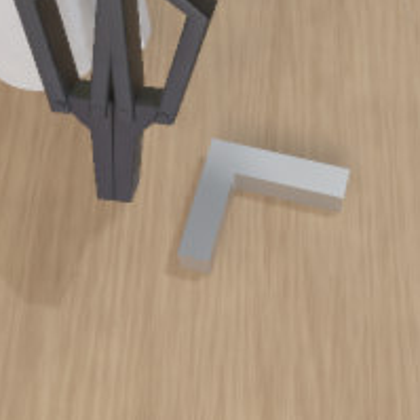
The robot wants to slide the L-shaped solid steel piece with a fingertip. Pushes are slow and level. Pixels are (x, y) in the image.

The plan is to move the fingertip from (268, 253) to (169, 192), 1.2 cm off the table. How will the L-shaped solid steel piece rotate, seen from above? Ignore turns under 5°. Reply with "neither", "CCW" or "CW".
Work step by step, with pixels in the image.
In the image, it goes mostly left.
The center of mass is at (249, 192).
The push's line passes below the center of mass.
Pushing left, below the center of mass, turns it clockwise.
Answer: CW
